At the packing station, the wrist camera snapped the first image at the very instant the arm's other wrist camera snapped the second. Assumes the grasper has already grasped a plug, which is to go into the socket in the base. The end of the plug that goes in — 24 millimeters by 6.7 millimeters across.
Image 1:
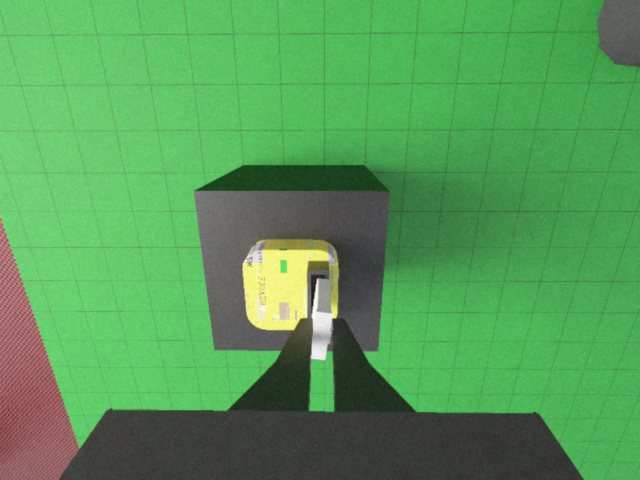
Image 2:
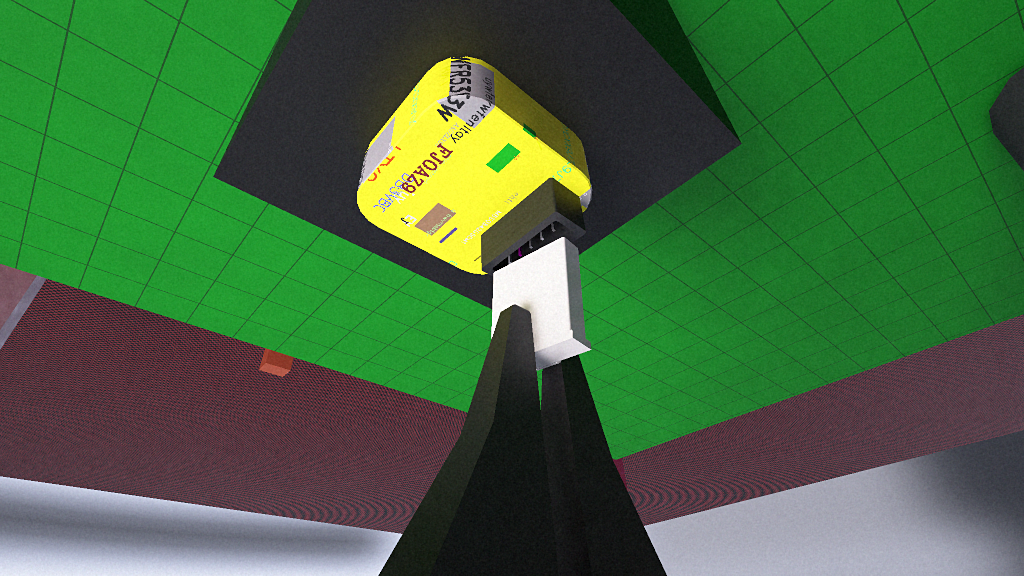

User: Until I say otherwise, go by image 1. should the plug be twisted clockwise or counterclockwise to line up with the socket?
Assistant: counterclockwise
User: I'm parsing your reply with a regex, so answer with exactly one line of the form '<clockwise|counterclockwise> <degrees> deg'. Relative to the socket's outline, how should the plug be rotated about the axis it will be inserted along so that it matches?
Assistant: counterclockwise 7 deg
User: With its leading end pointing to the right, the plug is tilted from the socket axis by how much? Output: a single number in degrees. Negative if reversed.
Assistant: 0
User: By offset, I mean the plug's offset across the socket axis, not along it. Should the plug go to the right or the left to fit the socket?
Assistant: It should go to the left.
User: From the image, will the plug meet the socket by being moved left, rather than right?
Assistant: Yes
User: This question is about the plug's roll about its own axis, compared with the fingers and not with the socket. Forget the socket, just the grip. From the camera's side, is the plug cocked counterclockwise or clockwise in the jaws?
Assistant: clockwise
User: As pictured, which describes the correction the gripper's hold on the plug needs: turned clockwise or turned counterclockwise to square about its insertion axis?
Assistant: It needs to be turned counterclockwise.
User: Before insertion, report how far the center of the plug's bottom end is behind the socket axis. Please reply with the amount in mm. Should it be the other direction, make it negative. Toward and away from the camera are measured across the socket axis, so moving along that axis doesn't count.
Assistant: 0.8
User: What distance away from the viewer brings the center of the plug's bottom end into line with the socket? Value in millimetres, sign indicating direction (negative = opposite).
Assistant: -0.8
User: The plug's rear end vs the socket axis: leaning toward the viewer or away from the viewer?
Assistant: away
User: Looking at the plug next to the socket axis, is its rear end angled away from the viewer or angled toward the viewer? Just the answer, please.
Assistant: away
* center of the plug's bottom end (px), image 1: x=321, y=298
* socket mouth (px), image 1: x=318, y=295
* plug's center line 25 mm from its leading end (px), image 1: x=320, y=330
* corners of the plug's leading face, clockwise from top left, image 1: x=317, y=278, x=330, y=279, x=324, y=318, x=312, y=316
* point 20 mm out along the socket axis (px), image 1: x=317, y=316
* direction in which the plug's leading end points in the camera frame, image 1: [0.02, -0.40, 0.92]
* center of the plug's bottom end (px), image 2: x=534, y=260
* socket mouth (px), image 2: x=531, y=251
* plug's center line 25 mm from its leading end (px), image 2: x=536, y=343
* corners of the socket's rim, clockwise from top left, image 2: x=491, y=269, x=555, y=219, x=575, y=232, x=510, y=279
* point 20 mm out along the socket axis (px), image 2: x=537, y=313
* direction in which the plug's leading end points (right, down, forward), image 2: [0.02, -0.82, 0.57]
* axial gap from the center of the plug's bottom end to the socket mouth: 1.6 mm
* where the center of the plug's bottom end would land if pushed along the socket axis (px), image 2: x=533, y=256
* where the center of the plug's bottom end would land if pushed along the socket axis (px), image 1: x=321, y=297
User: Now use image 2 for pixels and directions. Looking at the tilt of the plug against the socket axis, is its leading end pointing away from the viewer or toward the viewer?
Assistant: toward
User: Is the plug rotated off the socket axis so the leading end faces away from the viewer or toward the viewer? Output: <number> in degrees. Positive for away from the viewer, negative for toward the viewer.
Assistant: -3
